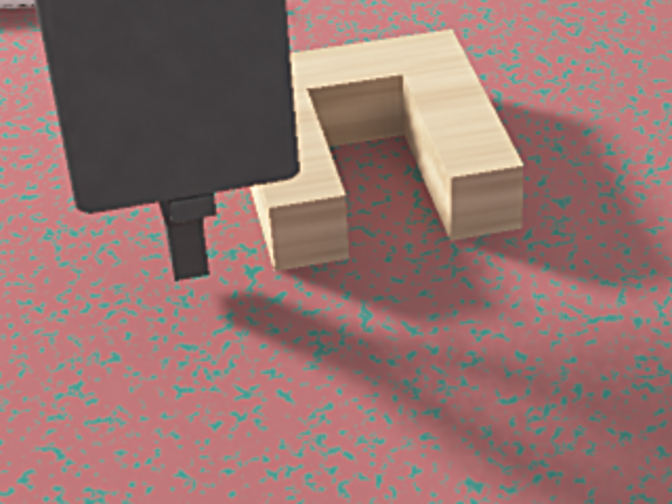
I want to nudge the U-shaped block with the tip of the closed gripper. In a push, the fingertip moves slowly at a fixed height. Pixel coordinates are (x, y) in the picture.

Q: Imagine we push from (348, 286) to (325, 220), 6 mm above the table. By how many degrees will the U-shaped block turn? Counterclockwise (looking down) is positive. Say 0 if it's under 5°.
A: -7
